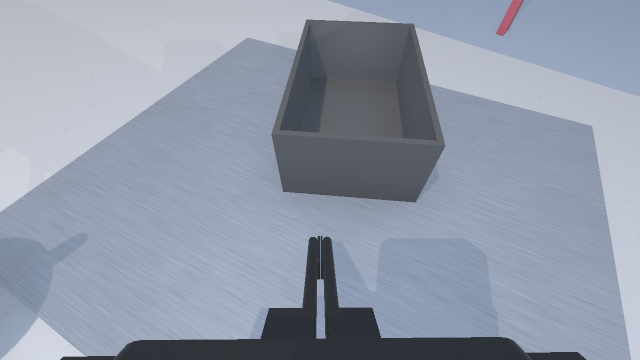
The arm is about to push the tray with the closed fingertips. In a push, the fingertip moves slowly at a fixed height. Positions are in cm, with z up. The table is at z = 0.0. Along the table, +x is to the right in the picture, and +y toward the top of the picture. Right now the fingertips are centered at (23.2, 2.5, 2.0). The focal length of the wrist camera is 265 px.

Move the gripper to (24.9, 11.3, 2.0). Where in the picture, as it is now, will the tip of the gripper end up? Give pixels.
(341, 137)

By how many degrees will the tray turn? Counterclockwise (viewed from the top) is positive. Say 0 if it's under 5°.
0
